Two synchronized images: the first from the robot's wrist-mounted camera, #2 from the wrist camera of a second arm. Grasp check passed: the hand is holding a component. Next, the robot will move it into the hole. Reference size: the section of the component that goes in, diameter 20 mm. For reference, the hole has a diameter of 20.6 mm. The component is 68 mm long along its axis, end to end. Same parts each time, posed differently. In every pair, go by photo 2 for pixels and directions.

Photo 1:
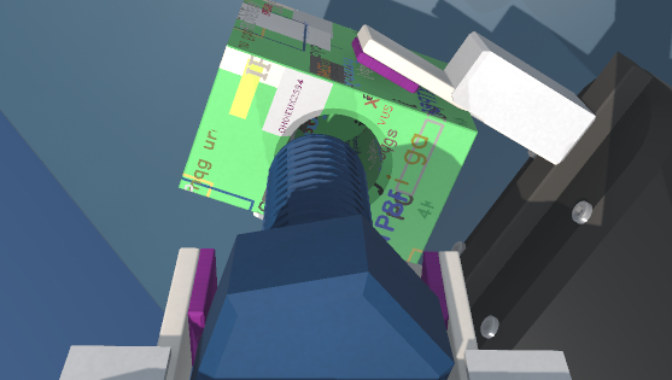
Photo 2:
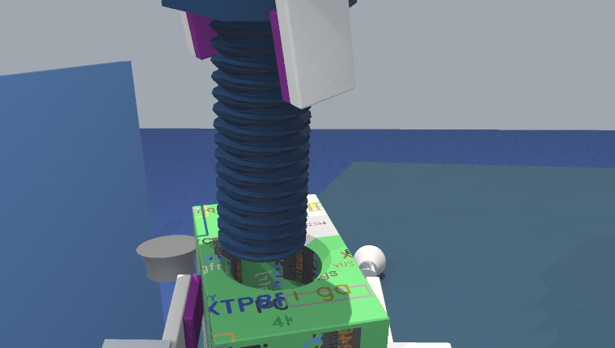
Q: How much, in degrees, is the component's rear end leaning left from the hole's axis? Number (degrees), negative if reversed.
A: -1
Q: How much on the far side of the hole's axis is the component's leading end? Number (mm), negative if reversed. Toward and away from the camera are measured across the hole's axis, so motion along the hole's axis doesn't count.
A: 2.2
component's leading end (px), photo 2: [262, 239]

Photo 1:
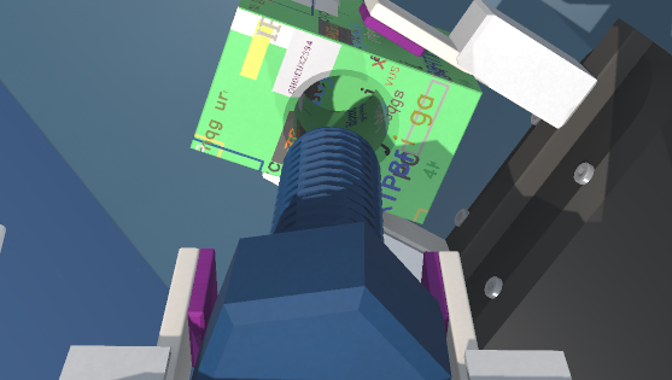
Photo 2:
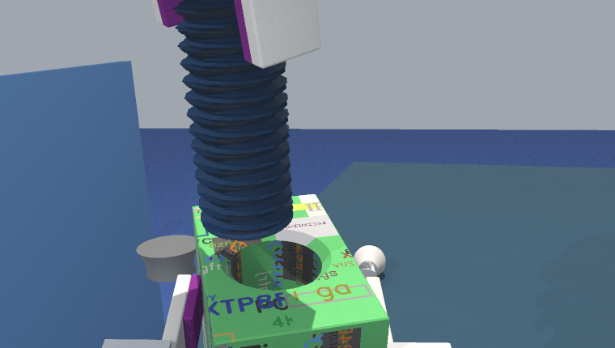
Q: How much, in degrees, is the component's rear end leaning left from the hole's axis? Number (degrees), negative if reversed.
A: 3
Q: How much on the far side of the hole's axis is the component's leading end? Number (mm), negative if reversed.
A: -0.9
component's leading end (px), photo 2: [247, 218]

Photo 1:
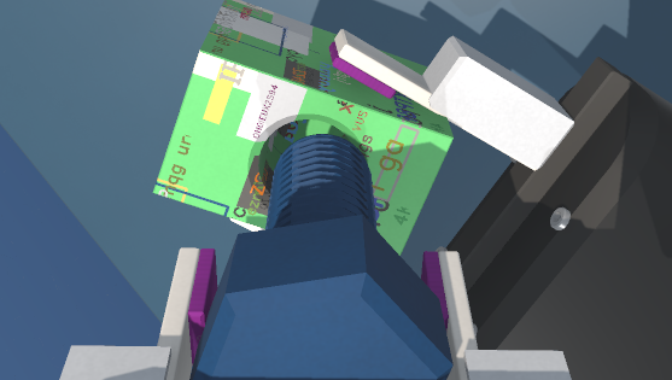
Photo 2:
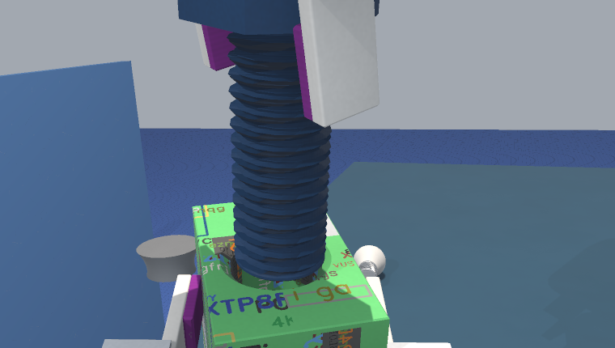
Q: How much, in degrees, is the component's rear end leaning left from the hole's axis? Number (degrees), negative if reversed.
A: -1
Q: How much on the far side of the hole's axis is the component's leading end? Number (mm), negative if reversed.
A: -2.9
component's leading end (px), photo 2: [280, 257]

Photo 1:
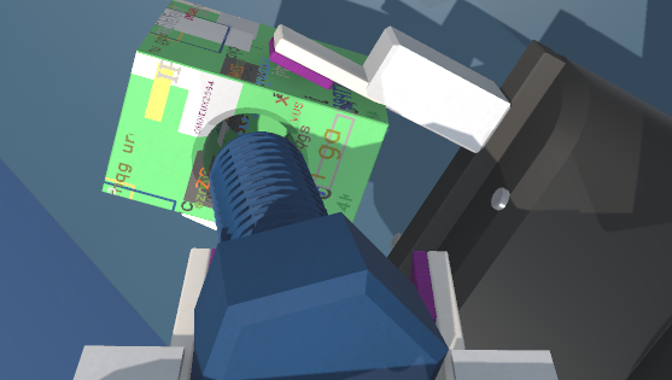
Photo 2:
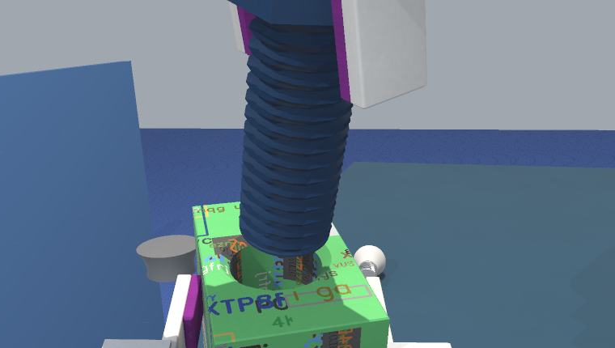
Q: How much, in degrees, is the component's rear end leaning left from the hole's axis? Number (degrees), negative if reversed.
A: -5
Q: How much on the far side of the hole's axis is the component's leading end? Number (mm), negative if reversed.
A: -1.6
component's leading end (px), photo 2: [284, 228]

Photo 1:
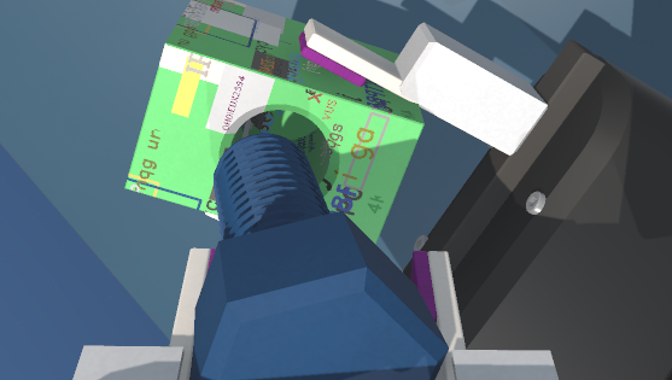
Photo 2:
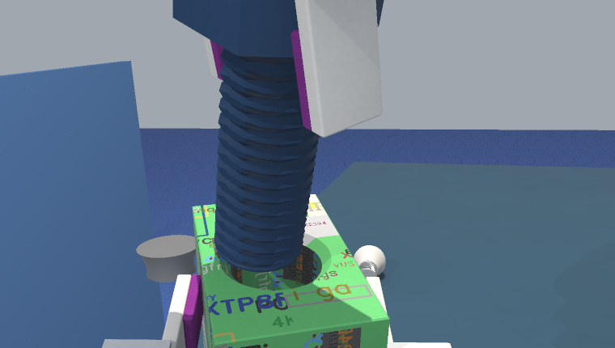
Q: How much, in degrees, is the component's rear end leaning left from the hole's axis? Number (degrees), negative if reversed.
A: -6
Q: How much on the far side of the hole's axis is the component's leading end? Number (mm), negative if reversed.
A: 1.8
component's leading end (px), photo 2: [258, 244]
